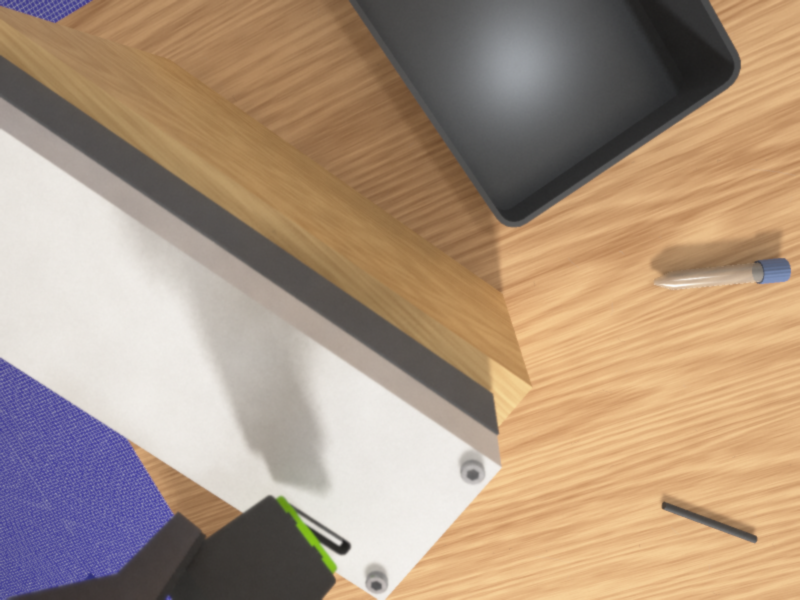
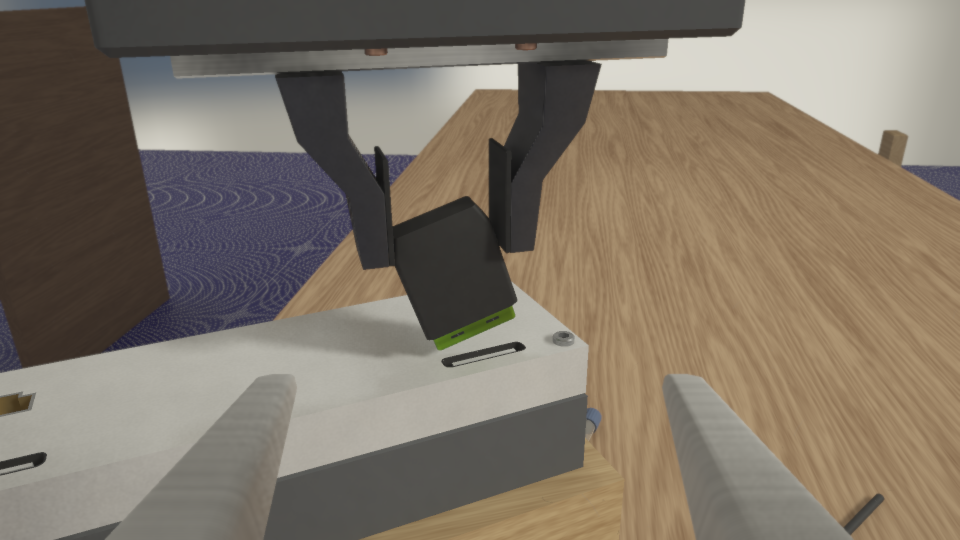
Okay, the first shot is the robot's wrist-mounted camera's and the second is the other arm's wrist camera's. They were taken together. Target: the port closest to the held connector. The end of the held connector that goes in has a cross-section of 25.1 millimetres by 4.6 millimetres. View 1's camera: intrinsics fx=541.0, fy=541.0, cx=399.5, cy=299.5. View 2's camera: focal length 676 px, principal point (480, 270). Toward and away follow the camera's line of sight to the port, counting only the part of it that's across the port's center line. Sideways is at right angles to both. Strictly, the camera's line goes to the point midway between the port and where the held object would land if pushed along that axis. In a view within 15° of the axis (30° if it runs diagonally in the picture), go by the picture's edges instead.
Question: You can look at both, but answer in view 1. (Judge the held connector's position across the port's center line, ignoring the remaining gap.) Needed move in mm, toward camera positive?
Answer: -3 mm
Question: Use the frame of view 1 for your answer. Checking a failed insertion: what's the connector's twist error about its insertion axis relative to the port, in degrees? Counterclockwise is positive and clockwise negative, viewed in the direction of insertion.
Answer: -8°
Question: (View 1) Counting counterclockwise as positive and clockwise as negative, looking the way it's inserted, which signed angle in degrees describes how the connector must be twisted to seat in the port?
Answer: 8°
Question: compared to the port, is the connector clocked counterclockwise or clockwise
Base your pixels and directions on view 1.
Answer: clockwise
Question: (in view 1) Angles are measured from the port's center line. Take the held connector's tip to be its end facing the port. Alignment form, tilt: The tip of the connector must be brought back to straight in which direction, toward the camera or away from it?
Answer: The tip must be brought back 5° toward the camera.
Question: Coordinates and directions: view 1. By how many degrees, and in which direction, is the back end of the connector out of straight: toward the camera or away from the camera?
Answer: 5°, toward the camera
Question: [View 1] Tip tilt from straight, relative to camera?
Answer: 5° away from the camera.
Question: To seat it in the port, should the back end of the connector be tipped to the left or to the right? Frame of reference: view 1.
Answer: right
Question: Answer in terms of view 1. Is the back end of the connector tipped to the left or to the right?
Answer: left
